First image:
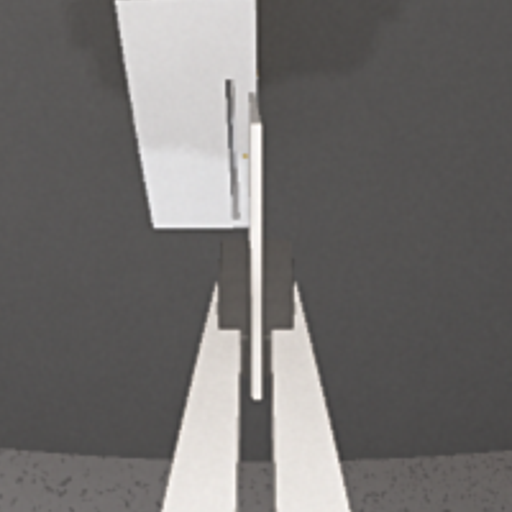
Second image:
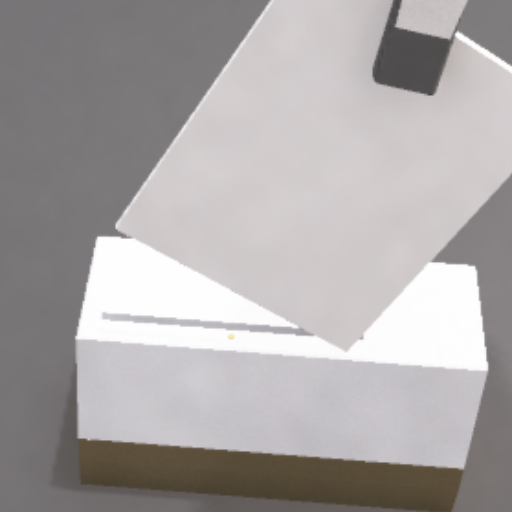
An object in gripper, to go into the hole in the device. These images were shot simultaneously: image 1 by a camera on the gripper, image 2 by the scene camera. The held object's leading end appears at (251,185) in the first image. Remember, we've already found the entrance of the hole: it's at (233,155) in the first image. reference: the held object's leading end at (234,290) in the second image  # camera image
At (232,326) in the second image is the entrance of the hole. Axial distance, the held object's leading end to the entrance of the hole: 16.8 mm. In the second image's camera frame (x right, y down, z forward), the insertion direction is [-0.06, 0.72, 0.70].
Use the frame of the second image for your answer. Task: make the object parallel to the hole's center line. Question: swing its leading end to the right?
yes

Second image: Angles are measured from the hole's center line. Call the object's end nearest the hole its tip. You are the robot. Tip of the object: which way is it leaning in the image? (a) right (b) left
b

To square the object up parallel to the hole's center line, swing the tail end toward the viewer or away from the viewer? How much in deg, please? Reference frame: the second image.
1.7 degrees away

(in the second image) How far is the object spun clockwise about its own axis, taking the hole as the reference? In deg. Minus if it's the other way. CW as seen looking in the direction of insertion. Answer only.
0.6

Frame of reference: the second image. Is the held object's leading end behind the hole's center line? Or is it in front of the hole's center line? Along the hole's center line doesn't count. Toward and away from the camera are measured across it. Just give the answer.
in front

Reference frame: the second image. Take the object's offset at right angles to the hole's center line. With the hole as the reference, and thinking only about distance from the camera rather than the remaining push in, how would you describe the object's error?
Closer to the camera than the target
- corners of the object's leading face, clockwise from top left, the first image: (248,93), (254,93), (255,271), (249,271)
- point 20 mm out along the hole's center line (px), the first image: (231,191)
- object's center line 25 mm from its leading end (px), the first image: (252,204)
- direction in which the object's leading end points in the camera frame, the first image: [-0.02, -0.35, 0.94]
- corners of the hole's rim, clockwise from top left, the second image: (101,311), (363,332), (363,340), (99,319)
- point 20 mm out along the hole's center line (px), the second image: (237,263)
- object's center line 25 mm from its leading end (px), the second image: (290,220)
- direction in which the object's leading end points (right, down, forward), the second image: [-0.52, 0.58, 0.63]
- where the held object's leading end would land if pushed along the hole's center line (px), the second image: (230,343)
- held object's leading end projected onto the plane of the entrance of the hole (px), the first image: (252,155)
